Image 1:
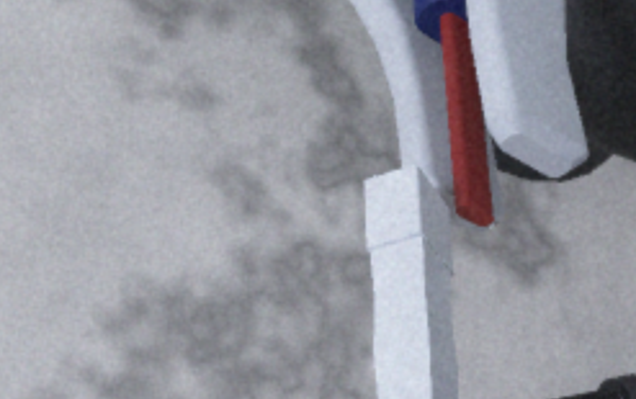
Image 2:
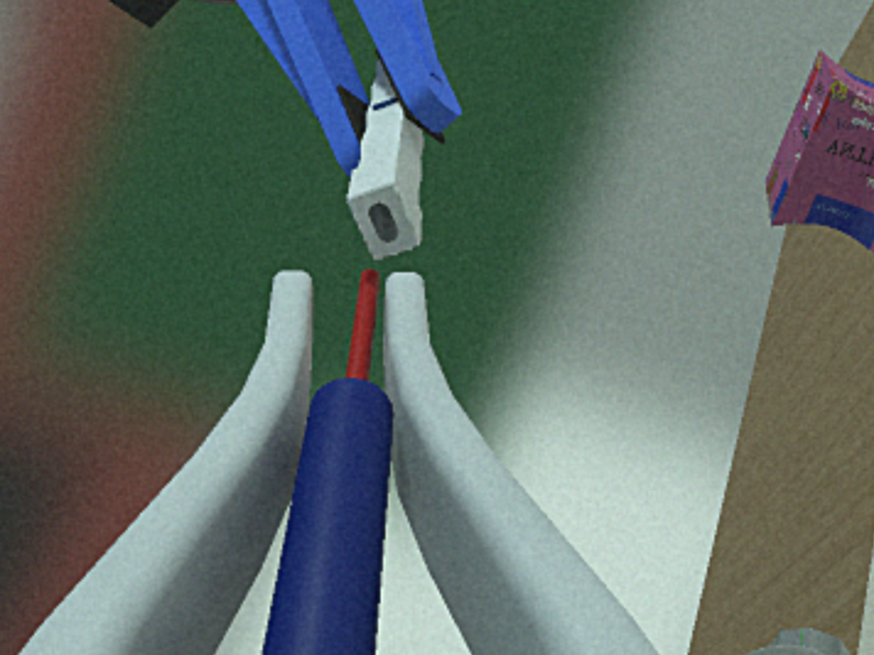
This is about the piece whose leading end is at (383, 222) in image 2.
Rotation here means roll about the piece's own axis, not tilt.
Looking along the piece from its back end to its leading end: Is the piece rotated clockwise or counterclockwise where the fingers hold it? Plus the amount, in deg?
22 degrees counterclockwise
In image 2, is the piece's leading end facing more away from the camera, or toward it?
toward
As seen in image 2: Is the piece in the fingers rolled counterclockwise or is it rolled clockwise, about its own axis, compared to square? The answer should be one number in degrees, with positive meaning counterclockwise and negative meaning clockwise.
-22
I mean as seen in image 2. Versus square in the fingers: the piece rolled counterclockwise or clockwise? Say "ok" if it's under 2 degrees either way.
clockwise
